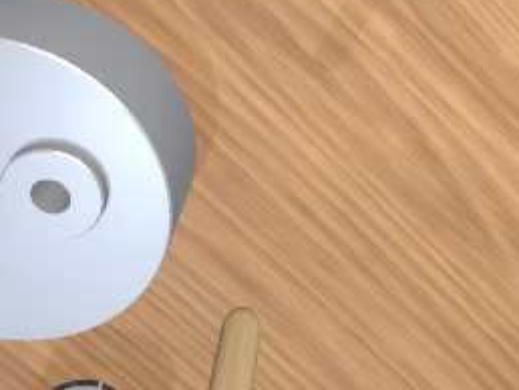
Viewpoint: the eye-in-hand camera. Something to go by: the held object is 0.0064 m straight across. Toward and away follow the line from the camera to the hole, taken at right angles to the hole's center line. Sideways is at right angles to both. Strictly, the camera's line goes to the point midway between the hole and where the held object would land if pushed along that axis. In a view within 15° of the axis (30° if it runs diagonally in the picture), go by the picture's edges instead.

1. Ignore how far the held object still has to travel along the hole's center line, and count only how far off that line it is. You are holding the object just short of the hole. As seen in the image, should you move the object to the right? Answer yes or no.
No
